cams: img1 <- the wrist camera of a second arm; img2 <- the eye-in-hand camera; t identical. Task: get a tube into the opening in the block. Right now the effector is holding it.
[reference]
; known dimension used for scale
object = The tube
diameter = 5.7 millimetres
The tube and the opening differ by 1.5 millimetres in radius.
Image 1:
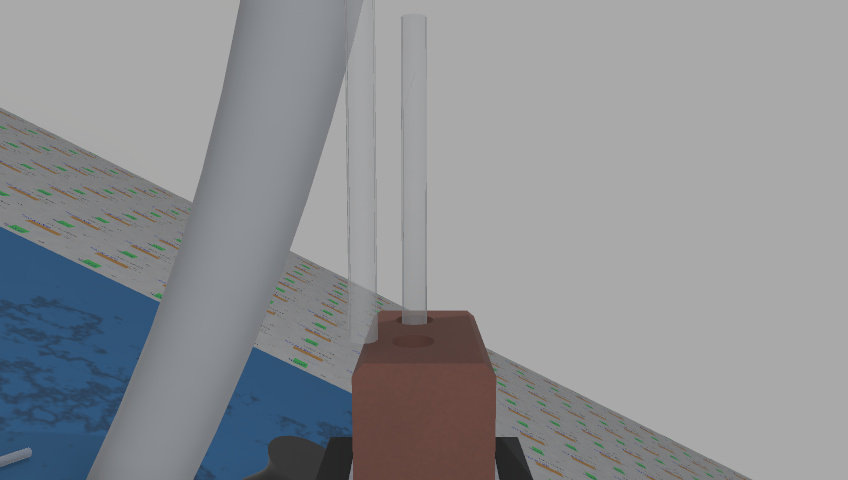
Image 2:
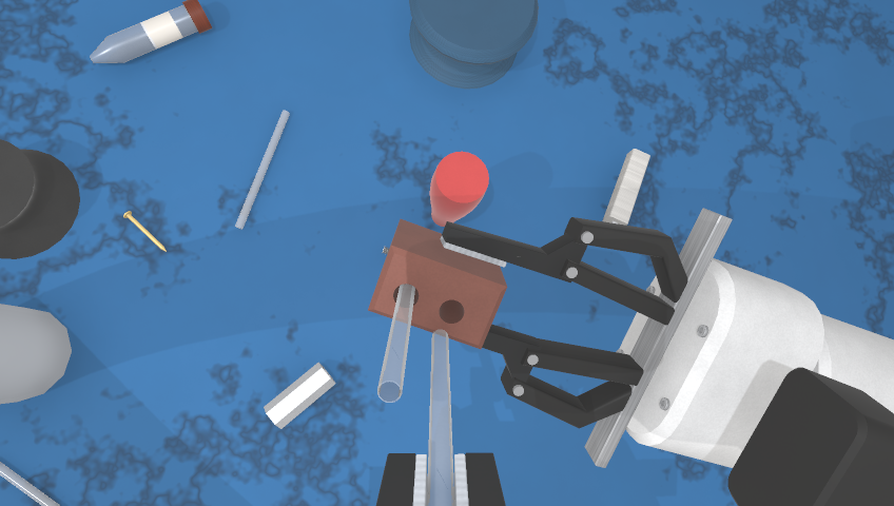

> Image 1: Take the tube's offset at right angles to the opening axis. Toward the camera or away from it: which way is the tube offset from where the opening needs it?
Away
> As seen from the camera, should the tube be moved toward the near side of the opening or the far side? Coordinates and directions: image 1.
near
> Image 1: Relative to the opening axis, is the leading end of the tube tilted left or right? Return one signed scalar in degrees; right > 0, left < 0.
0
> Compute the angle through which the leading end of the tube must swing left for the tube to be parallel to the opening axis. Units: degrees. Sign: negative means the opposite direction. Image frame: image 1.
0
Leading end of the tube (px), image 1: [363, 339]
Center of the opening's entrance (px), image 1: [413, 341]
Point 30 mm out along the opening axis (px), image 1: [412, 190]
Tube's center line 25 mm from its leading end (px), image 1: [361, 215]
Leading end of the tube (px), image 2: [440, 336]
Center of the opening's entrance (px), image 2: [451, 311]
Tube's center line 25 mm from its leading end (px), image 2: [440, 368]
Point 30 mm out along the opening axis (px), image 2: [453, 347]
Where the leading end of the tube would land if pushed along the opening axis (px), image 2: [440, 336]
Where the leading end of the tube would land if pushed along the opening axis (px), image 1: [363, 340]
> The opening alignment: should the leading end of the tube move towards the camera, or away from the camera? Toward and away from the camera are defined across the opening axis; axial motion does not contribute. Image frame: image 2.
Towards
